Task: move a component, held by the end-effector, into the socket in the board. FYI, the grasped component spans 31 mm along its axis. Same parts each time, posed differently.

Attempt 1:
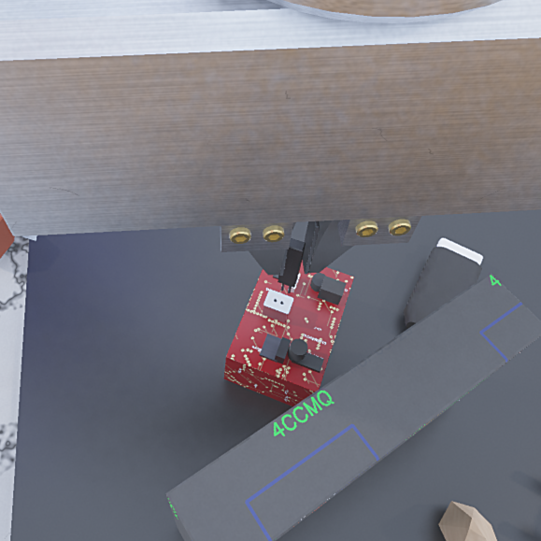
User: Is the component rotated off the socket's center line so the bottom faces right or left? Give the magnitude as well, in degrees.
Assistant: right, 2°
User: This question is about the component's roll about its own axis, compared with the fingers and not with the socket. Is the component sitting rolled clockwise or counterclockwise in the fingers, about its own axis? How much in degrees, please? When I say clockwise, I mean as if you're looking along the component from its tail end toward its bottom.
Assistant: clockwise, 26°
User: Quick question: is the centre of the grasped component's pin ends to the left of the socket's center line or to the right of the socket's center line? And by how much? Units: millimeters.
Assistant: right, 1.4 mm
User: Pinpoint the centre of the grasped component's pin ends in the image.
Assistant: (285, 291)
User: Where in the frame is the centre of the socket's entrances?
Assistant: (278, 301)
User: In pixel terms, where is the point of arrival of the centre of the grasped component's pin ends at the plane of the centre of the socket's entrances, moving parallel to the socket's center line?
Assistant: (282, 302)
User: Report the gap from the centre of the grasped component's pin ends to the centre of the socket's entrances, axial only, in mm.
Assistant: 8.6 mm

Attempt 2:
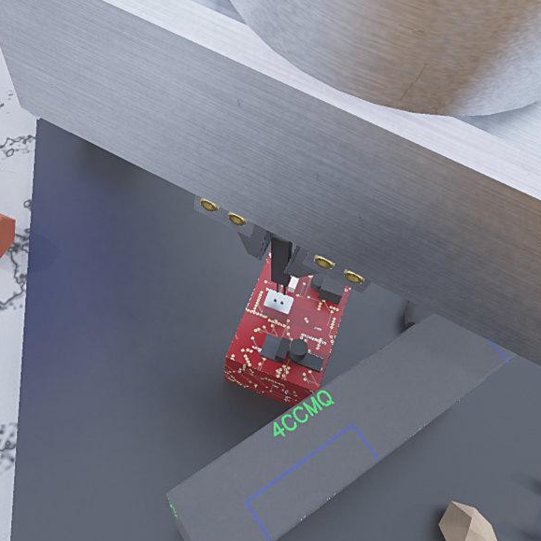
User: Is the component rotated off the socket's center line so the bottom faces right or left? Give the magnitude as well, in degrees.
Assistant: right, 8°
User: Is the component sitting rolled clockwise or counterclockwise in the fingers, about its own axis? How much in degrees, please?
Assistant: clockwise, 1°
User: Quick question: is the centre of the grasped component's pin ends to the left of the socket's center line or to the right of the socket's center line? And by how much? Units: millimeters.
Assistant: 0.0 mm
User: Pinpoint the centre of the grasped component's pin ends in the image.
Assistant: (280, 293)
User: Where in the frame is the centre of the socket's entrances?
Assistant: (278, 301)
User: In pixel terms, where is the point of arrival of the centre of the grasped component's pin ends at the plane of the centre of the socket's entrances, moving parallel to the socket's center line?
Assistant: (279, 298)
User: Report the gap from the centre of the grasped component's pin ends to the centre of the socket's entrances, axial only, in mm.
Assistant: 4.5 mm

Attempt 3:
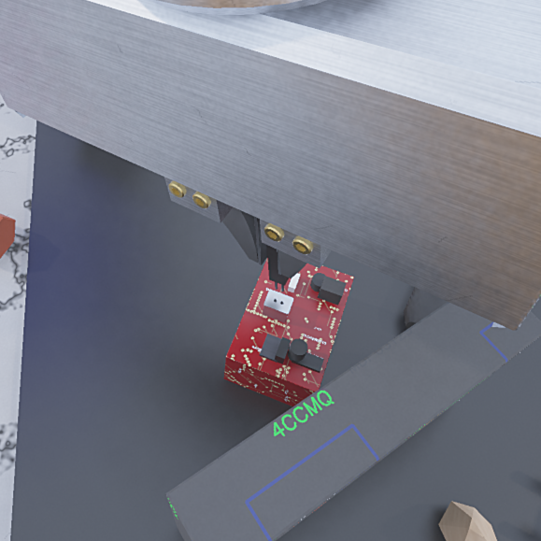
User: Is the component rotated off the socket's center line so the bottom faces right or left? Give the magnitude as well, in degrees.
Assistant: right, 8°
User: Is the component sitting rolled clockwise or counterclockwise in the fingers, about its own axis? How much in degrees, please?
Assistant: counterclockwise, 6°
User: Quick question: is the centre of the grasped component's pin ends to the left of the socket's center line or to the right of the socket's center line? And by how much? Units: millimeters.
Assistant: left, 0.8 mm
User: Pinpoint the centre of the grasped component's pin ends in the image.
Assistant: (279, 289)
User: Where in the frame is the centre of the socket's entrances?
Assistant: (278, 301)
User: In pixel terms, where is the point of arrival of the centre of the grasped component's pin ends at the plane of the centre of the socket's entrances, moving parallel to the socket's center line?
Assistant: (278, 295)
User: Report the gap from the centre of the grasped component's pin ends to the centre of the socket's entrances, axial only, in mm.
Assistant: 4.2 mm
